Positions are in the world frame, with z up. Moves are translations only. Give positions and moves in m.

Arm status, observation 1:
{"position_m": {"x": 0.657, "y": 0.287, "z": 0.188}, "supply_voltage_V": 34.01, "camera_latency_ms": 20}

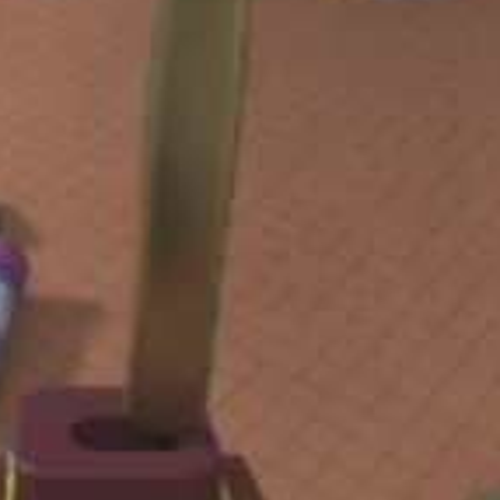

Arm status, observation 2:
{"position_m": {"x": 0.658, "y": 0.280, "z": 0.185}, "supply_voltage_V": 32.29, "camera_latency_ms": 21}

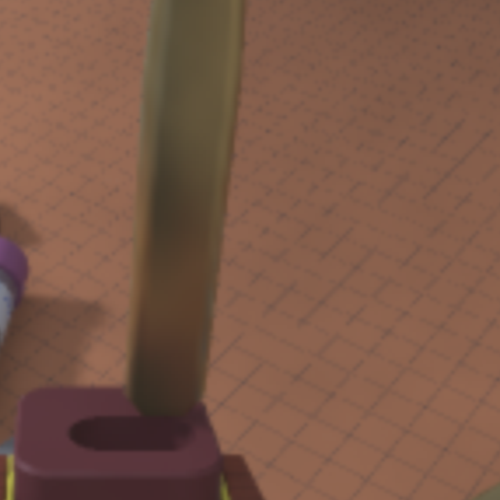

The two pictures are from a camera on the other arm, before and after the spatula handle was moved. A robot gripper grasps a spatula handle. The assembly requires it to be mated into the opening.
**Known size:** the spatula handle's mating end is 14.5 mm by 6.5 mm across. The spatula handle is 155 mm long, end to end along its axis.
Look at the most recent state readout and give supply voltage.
32.29 V
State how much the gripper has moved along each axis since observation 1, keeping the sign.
{"x": 0.001, "y": -0.007, "z": -0.003}
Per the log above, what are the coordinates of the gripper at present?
{"x": 0.658, "y": 0.280, "z": 0.185}
